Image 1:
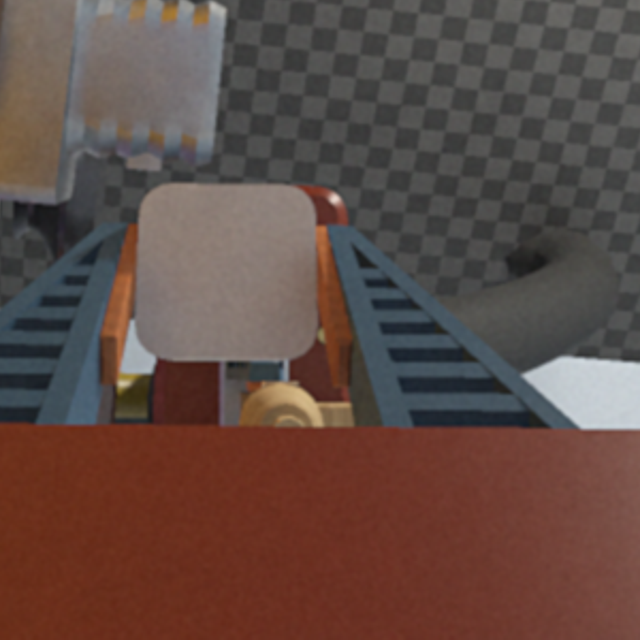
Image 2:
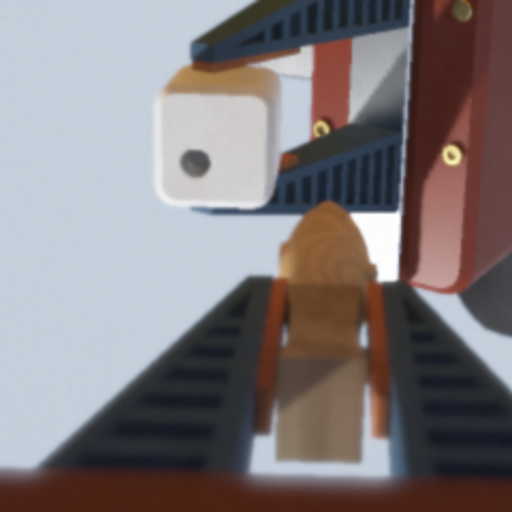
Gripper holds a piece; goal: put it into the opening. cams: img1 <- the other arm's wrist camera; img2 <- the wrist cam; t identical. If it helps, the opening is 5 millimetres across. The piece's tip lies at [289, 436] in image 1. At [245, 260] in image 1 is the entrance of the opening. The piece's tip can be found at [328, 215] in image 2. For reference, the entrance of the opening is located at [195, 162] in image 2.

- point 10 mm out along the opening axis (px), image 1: [243, 268]
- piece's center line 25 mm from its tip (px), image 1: [279, 426]
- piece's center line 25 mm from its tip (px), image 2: [326, 276]
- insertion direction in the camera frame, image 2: [-0.02, -0.22, 0.97]
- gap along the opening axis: 6.1 mm
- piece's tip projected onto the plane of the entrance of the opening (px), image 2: [329, 203]
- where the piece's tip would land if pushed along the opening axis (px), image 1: [292, 439]
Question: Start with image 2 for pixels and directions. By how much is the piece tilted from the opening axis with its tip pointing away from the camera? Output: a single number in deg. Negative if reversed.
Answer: 0.0
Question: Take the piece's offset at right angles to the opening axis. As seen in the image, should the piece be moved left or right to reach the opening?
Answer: Left
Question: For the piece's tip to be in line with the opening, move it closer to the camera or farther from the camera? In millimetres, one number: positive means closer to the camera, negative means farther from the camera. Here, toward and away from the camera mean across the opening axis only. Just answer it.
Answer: +1.1
